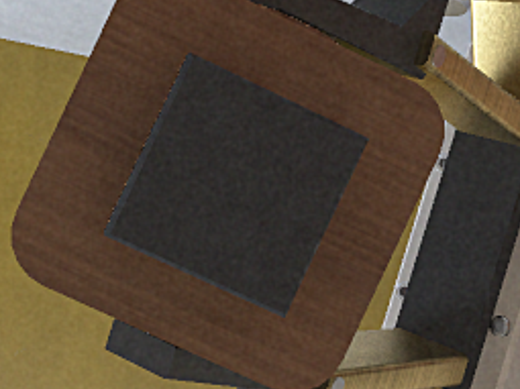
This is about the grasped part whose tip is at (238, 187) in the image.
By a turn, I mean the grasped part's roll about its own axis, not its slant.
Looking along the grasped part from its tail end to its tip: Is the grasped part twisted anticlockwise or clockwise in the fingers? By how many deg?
8° anticlockwise
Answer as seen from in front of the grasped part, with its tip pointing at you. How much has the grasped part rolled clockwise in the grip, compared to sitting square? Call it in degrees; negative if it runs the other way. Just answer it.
+8
